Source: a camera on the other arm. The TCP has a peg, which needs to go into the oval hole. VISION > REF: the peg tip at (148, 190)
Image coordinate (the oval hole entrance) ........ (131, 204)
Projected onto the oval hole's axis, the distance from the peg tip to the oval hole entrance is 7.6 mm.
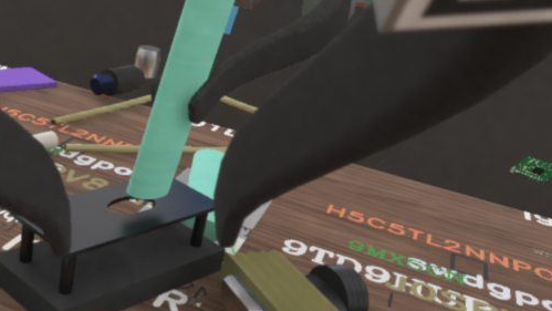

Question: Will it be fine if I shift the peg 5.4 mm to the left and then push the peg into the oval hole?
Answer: No. Swing the peg's back end 7° to the left and 2° away from the viewer, pivoting on its tip. Then make that move, and guide it straight in.
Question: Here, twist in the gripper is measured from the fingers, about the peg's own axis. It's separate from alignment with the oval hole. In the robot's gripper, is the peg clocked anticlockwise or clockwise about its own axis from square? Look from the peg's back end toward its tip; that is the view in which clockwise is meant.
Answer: Clockwise
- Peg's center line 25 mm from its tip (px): (166, 133)
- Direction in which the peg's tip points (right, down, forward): [-0.26, 0.83, 0.49]
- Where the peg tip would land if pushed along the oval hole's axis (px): (145, 207)
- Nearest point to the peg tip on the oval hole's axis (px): (134, 187)
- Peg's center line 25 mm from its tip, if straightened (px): (158, 131)
